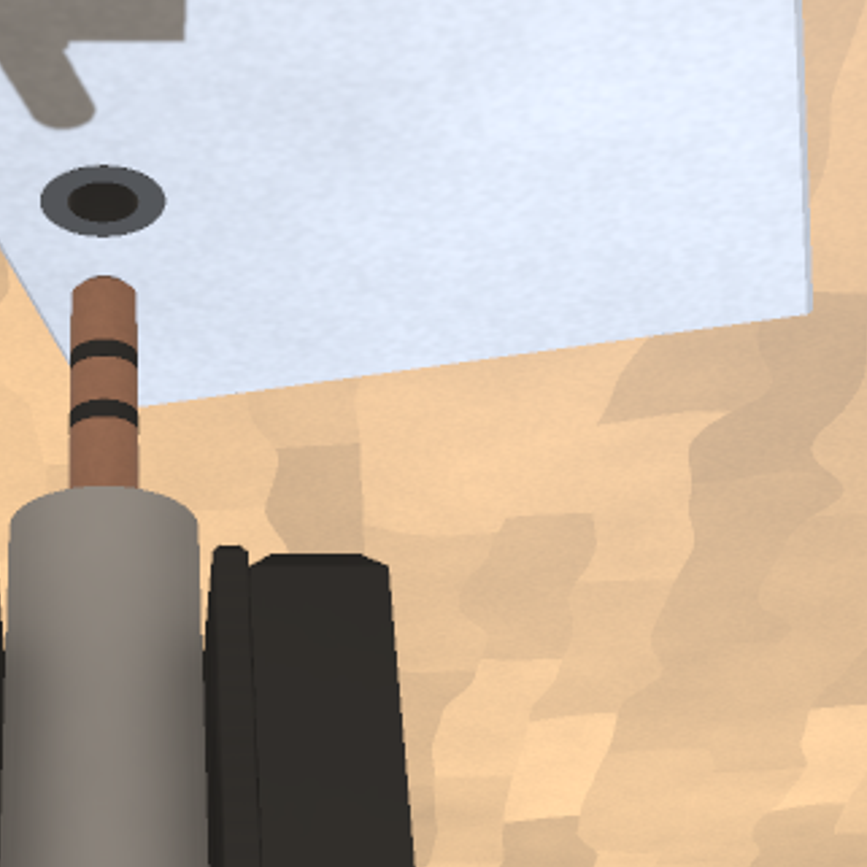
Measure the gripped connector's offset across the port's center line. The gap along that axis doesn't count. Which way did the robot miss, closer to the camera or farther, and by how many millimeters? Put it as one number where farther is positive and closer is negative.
-2.3 mm
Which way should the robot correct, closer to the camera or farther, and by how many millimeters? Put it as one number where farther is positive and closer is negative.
+2.3 mm
